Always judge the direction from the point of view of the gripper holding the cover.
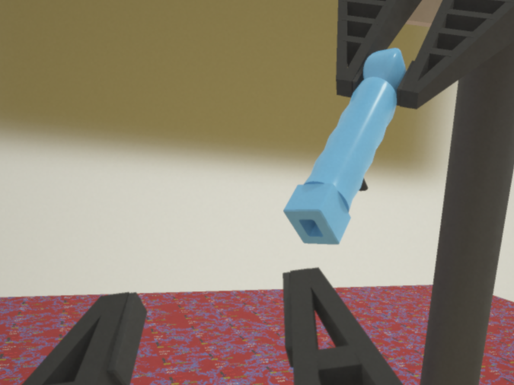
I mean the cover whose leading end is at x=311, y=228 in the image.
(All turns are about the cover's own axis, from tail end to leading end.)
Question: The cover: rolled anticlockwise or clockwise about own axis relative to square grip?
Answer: Clockwise
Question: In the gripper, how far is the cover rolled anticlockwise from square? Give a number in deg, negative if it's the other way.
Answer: -20
